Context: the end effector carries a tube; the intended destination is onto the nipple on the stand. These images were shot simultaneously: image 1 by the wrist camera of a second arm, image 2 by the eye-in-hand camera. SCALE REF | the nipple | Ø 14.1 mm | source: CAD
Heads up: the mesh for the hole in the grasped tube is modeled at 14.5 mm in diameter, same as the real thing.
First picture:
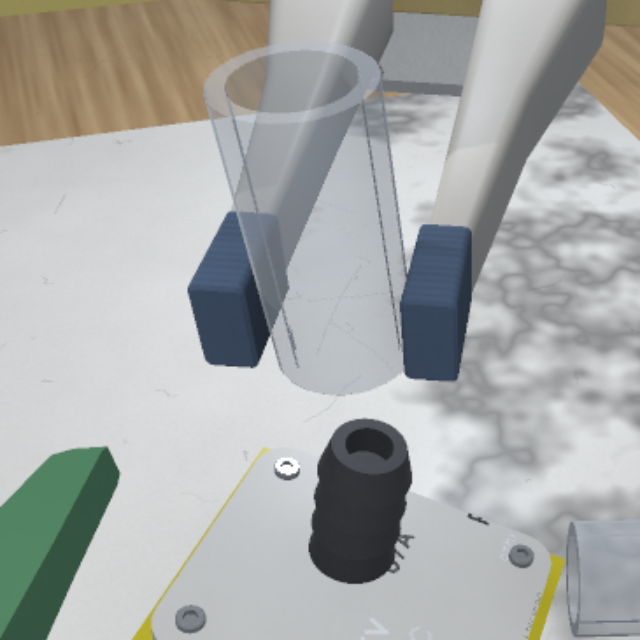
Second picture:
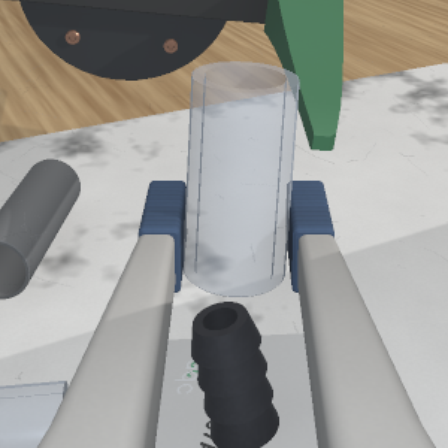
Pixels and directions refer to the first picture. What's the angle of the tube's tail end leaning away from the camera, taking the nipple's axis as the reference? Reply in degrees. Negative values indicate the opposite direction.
0
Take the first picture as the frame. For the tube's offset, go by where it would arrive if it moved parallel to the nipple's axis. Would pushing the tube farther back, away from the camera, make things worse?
Yes
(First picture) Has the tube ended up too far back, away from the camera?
Yes
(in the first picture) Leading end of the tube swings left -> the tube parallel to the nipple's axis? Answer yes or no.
yes
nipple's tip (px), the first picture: x=369, y=445
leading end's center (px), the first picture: x=347, y=349
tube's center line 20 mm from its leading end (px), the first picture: x=321, y=220
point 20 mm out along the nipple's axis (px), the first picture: x=387, y=339
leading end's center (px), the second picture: x=234, y=269
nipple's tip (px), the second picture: x=220, y=318
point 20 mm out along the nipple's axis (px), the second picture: x=198, y=226
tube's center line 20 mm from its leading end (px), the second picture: x=240, y=167
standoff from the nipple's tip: 12.6 mm
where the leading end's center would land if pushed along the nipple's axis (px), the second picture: x=247, y=329
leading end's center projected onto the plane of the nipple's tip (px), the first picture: x=339, y=415
